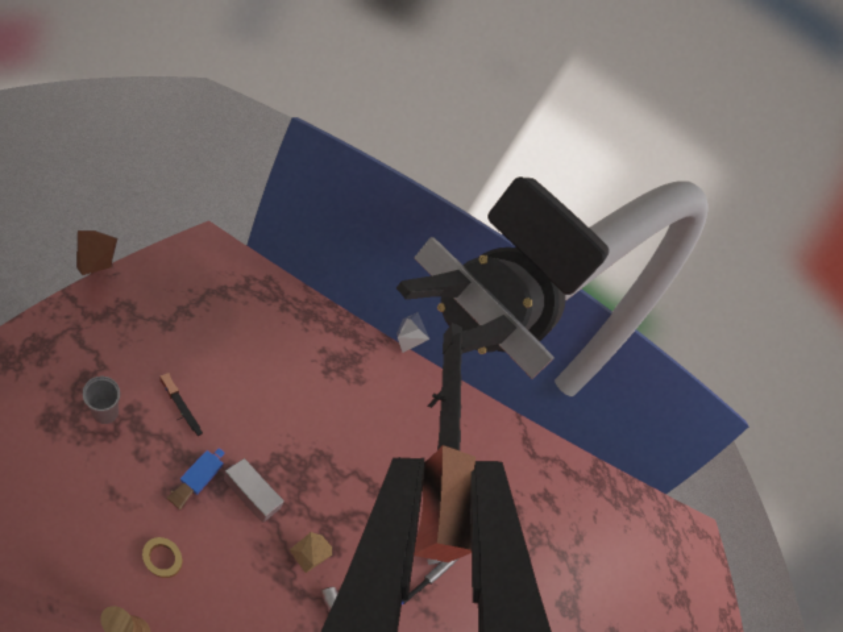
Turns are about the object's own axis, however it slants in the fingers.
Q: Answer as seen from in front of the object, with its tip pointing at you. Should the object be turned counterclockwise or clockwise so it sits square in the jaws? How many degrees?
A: clockwise, 29°
